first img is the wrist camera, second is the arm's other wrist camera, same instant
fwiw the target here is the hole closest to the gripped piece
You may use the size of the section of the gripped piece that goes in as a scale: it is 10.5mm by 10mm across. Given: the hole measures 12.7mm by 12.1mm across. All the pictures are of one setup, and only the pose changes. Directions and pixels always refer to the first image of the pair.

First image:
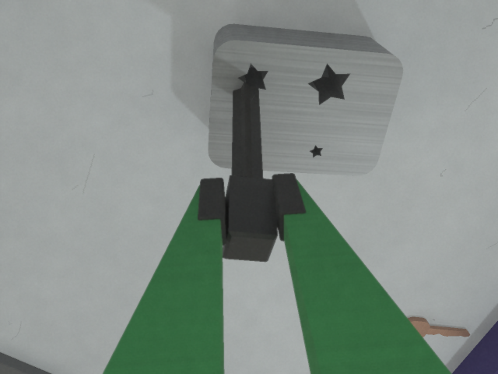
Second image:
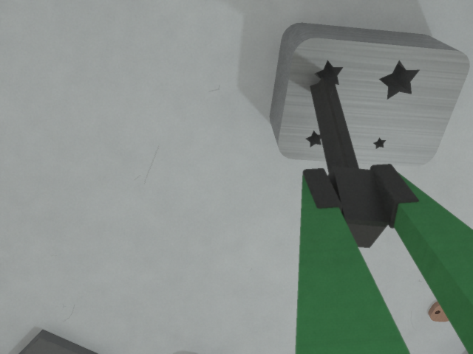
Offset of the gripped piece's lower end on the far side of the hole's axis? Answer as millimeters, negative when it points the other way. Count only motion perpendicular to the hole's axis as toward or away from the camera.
3.6
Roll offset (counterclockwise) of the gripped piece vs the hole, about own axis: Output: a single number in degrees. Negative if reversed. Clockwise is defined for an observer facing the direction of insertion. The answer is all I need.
-3
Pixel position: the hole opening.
(254, 79)
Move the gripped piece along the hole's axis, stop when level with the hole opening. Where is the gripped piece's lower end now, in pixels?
(245, 89)
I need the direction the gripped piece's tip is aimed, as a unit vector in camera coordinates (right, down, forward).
[-0.02, -0.76, 0.65]

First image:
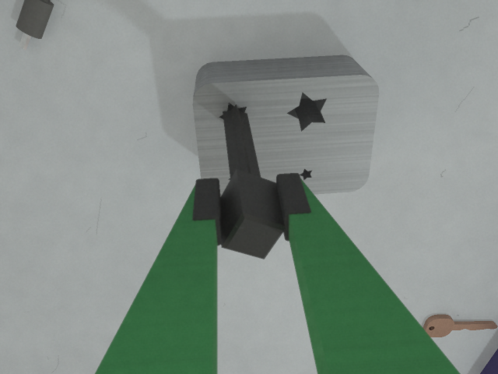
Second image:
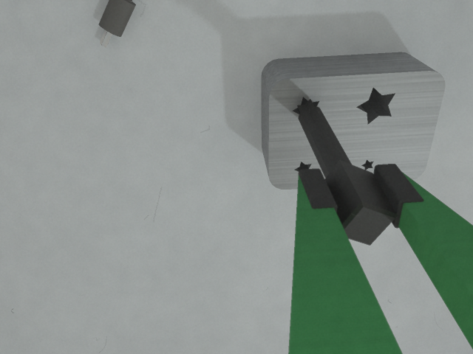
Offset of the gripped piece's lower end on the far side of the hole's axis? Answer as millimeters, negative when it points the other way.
-0.4
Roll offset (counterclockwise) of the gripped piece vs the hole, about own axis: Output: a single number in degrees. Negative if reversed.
-28
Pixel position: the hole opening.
(234, 116)
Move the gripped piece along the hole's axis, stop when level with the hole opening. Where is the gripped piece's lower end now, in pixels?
(234, 115)
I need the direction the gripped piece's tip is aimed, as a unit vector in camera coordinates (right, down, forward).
[-0.10, -0.60, 0.79]
